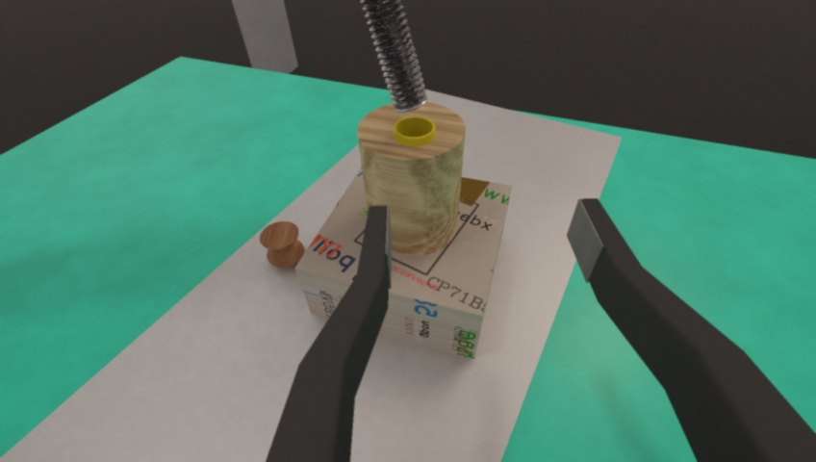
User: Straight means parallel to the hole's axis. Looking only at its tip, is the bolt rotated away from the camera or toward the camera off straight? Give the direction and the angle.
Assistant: Toward the camera, 8°

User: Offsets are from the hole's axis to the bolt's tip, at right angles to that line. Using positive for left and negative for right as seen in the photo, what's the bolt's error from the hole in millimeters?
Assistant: +1.6 mm

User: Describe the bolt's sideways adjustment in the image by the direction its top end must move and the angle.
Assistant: Right, 15°

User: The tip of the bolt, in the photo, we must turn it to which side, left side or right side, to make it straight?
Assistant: left

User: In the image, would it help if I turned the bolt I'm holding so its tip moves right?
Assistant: No
